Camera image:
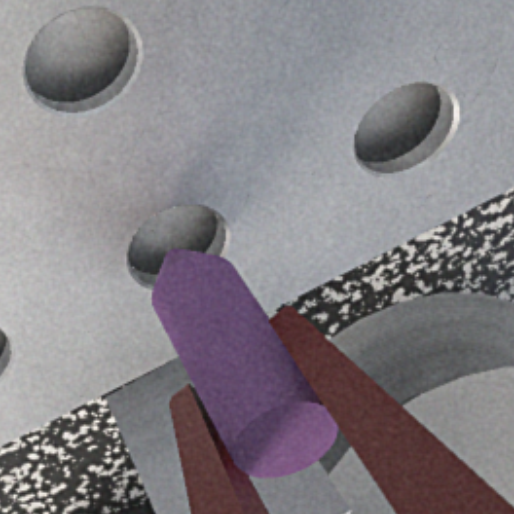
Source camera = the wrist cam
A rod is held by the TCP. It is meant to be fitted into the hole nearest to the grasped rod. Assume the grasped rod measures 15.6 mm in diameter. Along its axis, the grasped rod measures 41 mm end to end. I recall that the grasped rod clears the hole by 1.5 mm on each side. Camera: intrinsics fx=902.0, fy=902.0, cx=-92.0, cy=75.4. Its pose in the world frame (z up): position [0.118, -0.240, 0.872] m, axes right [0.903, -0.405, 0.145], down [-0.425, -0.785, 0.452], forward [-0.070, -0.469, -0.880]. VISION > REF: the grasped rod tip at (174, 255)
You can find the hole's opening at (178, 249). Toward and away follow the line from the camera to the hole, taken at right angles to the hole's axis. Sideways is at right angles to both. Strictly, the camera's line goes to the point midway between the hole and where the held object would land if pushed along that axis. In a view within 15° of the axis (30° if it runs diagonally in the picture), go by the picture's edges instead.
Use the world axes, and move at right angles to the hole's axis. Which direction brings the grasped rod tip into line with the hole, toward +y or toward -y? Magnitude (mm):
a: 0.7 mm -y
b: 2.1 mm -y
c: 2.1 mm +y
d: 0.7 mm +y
d
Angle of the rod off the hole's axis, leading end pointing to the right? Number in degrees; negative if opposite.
1.5
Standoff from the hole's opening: 0.2 mm
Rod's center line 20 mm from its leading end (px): (221, 334)
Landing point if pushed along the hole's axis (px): (173, 254)
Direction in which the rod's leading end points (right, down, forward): [-0.13, -0.47, 0.87]
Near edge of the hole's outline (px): (157, 216)
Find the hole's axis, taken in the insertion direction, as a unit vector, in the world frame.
[0.00, 0.00, -1.00]
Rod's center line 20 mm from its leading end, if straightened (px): (223, 332)
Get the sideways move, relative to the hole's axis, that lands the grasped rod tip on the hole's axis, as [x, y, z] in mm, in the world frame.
[1.2, 0.7, 0.0]
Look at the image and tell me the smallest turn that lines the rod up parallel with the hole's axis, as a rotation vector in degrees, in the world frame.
[-1, 1, 0]
